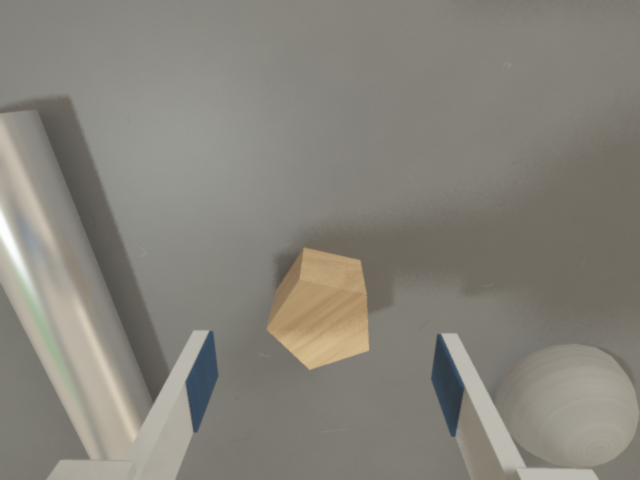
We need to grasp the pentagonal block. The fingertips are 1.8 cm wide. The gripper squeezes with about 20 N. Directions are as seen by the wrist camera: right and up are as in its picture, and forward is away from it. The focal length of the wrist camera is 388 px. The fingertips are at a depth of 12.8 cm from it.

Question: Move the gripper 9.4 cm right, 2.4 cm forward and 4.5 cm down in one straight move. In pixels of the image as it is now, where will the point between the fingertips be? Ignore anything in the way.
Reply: [564, 452]

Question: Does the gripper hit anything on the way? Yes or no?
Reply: No
